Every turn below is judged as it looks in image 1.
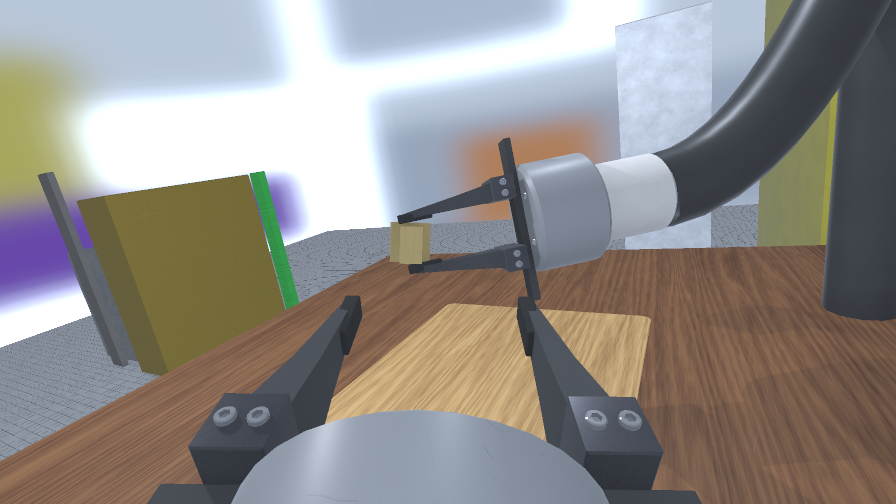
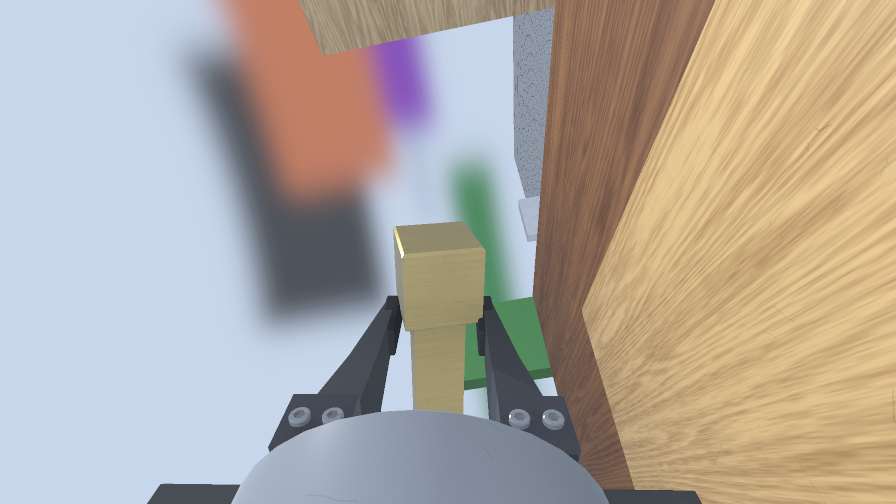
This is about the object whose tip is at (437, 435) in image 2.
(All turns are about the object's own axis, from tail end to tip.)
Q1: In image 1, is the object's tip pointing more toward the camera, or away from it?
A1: toward
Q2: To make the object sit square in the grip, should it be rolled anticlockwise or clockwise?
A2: anticlockwise
